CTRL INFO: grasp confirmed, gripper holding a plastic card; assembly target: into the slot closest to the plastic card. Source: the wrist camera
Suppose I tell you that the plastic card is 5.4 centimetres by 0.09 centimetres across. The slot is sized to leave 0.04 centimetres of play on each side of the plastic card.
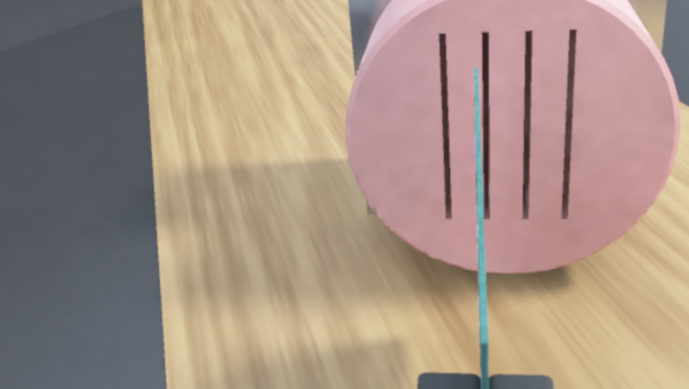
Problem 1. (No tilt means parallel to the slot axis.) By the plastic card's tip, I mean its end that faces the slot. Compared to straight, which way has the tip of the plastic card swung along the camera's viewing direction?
Toward the camera

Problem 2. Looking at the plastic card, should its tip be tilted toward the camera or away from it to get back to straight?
away

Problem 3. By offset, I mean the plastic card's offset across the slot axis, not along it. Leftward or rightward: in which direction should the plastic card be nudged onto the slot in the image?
Rightward

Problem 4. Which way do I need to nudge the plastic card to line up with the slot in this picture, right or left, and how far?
Right, 2.3 mm
